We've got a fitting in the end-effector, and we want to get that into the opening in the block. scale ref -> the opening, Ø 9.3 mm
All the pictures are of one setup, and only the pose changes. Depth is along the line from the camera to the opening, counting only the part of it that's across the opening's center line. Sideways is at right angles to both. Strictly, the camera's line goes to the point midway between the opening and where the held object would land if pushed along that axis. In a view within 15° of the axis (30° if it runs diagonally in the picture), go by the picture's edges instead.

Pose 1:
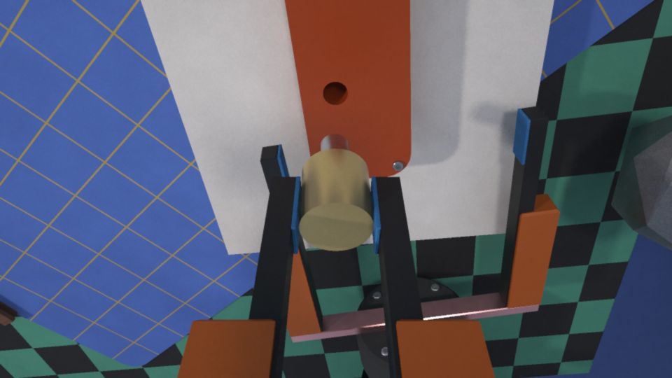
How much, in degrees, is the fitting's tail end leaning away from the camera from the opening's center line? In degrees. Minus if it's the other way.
8.9
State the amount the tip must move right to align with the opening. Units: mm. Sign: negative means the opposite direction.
0
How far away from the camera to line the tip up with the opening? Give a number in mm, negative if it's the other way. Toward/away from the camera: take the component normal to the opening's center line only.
-5
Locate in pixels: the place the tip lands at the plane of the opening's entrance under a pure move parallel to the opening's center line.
[334, 106]

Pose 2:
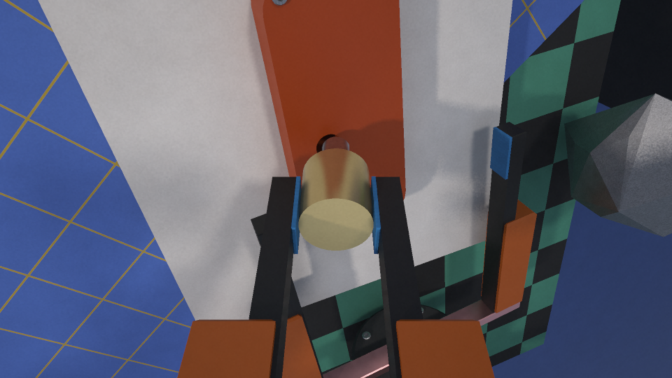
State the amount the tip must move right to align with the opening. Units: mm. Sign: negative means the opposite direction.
-2
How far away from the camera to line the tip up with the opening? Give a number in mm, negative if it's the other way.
1
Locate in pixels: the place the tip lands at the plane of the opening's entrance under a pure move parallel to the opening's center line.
[331, 141]

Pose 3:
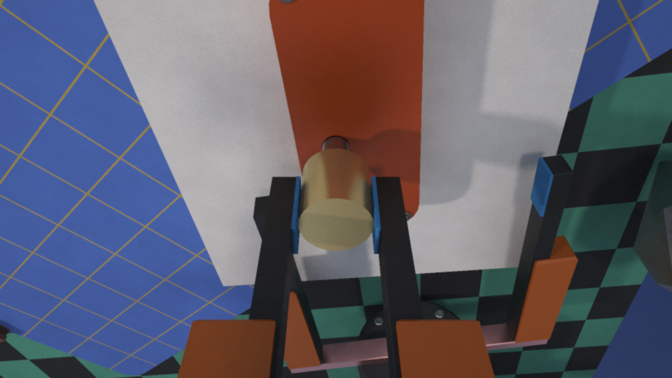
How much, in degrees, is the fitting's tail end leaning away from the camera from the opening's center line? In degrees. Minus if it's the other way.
0.0
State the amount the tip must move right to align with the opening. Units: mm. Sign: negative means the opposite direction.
0
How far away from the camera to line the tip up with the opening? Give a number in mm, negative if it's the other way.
0
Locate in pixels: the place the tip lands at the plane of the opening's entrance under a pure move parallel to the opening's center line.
[336, 147]

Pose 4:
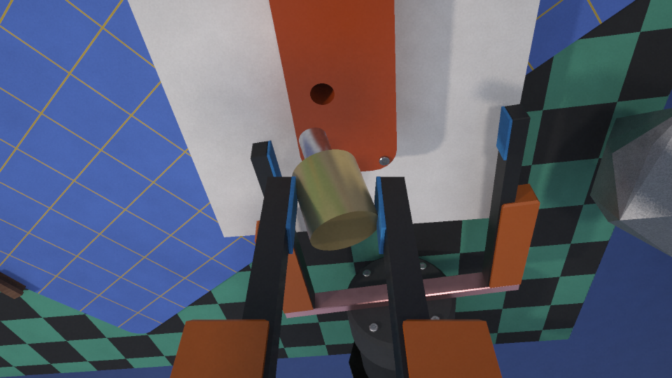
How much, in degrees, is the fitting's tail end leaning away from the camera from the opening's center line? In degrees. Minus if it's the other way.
13.1
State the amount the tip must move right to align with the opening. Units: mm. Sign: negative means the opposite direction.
3
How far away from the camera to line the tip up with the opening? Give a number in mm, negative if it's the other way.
3
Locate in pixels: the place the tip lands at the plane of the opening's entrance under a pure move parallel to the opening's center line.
[315, 86]

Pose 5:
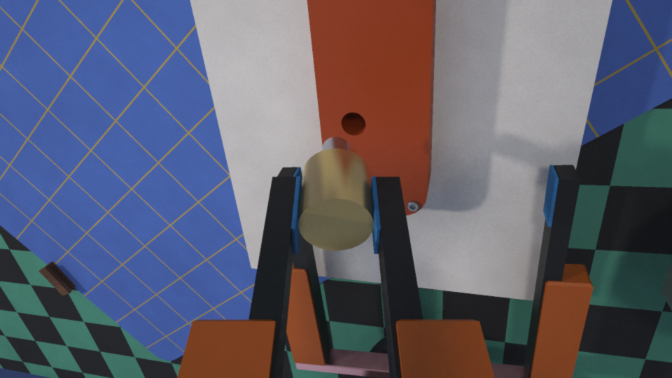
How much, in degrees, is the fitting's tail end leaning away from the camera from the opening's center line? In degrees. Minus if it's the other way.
2.7
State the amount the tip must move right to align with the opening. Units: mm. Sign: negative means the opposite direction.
1
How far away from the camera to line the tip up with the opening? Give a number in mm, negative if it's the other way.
1
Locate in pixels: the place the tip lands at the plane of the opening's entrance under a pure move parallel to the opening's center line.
[351, 120]

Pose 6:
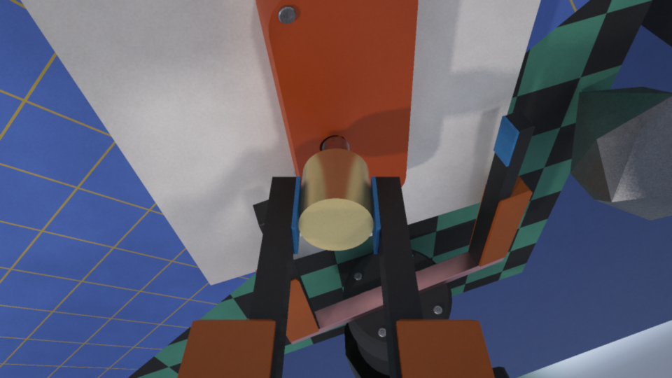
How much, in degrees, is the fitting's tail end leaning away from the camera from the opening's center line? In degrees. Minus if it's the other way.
-13.5
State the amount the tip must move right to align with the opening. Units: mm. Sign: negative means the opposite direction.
-1
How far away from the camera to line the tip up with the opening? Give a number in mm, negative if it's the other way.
2
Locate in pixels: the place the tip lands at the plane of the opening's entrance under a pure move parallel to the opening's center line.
[333, 141]

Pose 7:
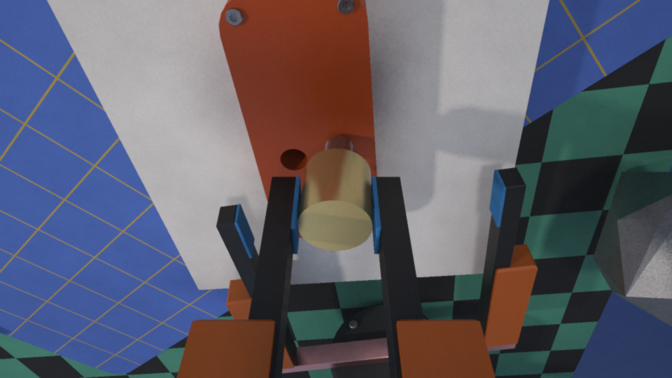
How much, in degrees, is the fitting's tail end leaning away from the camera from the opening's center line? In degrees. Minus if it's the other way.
1.4
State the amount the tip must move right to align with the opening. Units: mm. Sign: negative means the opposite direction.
-15
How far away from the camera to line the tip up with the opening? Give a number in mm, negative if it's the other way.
8
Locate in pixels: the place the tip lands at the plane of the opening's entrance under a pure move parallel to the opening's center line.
[339, 144]

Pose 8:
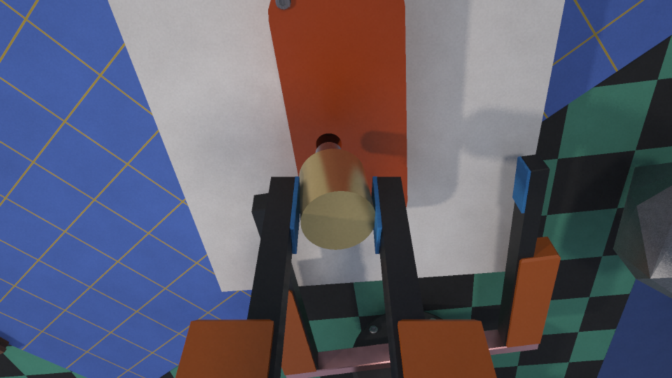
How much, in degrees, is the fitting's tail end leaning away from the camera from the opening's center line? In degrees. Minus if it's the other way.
-1.5
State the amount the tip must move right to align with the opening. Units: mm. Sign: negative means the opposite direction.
0
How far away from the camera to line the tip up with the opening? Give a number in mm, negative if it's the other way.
4
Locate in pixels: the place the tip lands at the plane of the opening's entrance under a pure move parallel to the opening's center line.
[329, 135]
